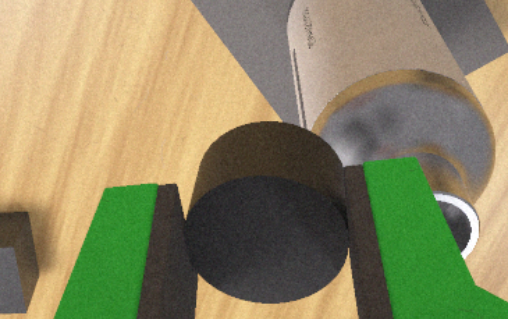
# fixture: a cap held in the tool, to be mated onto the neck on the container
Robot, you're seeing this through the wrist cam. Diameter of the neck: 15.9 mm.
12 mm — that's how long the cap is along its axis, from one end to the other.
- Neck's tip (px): (427, 236)
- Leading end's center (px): (271, 182)
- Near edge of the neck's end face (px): (420, 193)
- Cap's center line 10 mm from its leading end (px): (266, 233)
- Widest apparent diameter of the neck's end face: 108 px
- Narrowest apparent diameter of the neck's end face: 82 px
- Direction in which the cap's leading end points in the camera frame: [0.04, -0.44, 0.90]
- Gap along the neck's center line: 1.2 mm
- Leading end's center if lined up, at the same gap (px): (429, 241)
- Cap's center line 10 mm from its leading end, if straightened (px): (275, 232)
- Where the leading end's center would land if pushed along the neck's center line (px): (271, 177)
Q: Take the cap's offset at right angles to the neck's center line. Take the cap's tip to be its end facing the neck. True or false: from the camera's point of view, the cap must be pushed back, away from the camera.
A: True
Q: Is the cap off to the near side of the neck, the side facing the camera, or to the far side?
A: near
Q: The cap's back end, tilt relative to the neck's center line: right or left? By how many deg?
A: 6 deg left
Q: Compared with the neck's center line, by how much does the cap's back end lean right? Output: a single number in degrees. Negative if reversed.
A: -6
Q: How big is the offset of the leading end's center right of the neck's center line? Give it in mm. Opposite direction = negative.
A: -19.9
